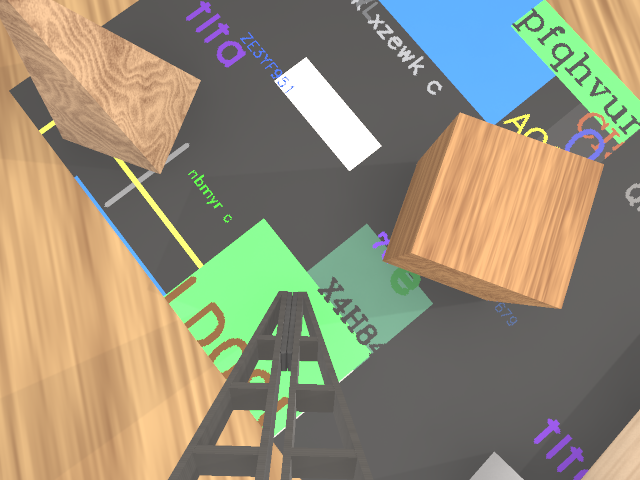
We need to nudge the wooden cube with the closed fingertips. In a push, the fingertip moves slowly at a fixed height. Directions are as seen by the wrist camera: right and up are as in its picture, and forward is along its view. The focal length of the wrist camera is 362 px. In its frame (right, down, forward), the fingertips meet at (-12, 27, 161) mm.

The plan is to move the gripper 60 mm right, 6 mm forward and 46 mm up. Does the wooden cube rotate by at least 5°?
Yes

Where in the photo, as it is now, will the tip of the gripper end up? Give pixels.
(423, 199)

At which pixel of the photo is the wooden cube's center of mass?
(475, 220)
